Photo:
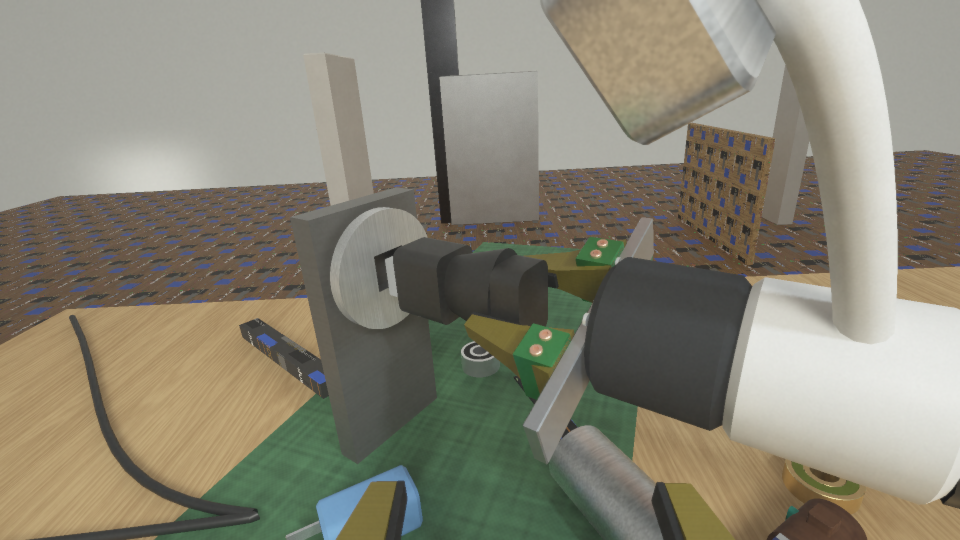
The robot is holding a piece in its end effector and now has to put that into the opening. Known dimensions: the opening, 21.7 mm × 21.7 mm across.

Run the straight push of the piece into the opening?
Yes. It's lined up and straight, so slide it straight in.

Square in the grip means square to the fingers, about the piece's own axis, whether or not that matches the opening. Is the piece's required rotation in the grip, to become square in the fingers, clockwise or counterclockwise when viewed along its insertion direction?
Counterclockwise

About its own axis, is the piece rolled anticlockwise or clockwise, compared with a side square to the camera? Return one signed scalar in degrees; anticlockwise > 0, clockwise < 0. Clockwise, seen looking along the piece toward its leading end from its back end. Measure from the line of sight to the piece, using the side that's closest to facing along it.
+30.1
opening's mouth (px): (390, 268)
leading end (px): (400, 270)
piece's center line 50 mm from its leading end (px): (470, 288)
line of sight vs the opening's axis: 45.2 degrees
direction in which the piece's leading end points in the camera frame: [-0.82, -0.17, 0.55]
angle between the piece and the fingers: 0.0 degrees
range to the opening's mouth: 26.9 cm

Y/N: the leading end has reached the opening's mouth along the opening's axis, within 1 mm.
no
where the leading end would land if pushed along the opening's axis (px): (390, 268)
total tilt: 0.3 degrees
